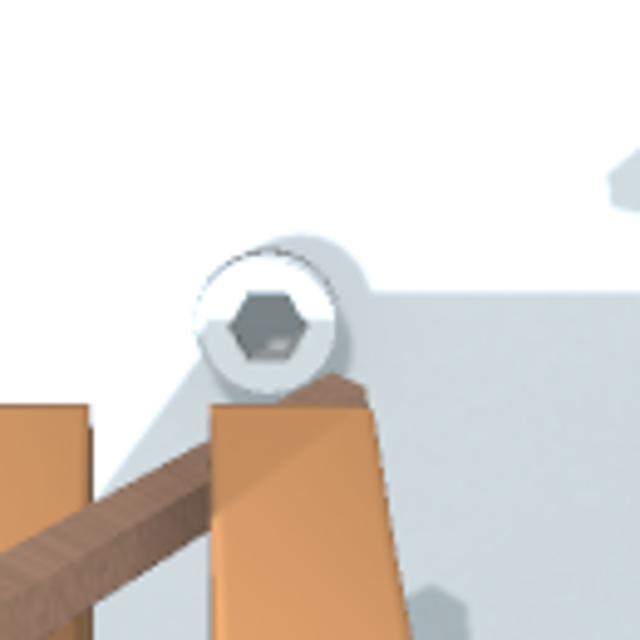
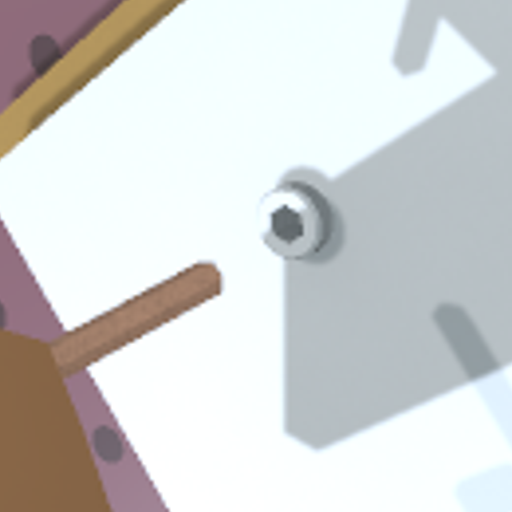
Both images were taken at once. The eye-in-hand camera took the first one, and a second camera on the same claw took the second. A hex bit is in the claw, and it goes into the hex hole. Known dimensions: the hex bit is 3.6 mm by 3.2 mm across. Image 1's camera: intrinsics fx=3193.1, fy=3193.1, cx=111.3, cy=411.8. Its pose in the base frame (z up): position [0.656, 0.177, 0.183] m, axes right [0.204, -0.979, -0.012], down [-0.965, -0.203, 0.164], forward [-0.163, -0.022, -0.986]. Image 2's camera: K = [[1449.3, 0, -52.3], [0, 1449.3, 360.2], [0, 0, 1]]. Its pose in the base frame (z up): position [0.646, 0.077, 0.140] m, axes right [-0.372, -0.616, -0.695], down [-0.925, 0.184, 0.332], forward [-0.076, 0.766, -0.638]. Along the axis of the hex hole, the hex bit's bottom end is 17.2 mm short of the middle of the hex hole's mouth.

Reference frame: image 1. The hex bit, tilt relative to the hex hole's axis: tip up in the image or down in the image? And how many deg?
up, 0.1 degrees
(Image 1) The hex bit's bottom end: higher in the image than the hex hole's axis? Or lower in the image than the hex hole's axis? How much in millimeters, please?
lower, 1.4 mm
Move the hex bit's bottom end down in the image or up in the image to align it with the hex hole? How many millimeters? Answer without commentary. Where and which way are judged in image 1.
up, 1.4 mm
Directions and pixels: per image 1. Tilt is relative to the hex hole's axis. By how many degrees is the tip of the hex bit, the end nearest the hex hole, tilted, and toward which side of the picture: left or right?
18.5° to the right
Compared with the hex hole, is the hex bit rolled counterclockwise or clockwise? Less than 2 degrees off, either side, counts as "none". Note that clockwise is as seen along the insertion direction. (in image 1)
clockwise
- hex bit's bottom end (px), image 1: [337, 408]
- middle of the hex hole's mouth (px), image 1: [268, 328]
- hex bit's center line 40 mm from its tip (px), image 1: [41, 584]
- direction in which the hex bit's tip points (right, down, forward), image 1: [0.33, -0.16, 0.93]
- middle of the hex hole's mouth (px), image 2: [286, 224]
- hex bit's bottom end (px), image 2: [212, 275]
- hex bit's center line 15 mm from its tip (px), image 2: [85, 345]
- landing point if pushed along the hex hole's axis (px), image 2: [311, 225]
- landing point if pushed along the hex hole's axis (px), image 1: [318, 355]
